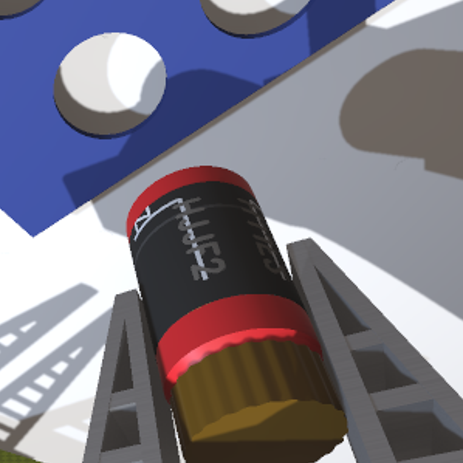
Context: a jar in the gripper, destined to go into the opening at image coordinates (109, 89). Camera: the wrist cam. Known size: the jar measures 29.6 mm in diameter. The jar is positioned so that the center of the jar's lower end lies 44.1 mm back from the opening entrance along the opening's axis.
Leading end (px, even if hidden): (187, 213)
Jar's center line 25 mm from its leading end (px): (214, 292)
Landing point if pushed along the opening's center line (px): (162, 112)
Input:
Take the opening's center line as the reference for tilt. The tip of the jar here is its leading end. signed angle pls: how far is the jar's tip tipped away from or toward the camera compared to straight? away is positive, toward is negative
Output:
-3°
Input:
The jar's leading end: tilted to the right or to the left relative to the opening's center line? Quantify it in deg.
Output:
Left, 3°
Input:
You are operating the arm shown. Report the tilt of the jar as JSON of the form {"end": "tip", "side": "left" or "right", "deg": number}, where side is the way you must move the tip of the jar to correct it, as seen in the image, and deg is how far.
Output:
{"end": "tip", "side": "right", "deg": 3}
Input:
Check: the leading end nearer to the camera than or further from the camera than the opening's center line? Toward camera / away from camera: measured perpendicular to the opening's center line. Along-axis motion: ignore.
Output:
Further
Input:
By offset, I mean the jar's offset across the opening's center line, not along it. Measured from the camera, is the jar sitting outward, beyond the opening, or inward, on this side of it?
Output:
Outward
